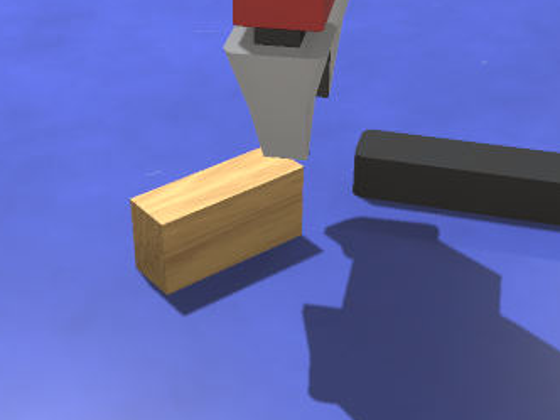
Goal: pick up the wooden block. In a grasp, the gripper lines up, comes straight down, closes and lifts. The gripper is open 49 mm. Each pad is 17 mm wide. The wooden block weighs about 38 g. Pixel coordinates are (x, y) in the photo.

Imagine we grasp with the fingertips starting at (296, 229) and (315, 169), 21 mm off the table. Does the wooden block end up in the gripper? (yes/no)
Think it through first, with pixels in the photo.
Way in: clear.
The fingers overlap it by 14 mm from their tips.
They meet a corner or a slope.
That's too steep for friction to hold.
Answer: no
